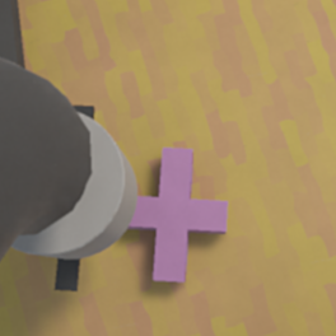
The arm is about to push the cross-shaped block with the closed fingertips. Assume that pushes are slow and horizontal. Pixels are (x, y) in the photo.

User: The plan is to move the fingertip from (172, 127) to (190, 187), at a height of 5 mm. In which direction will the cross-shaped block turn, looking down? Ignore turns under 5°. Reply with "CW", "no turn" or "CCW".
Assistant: CW
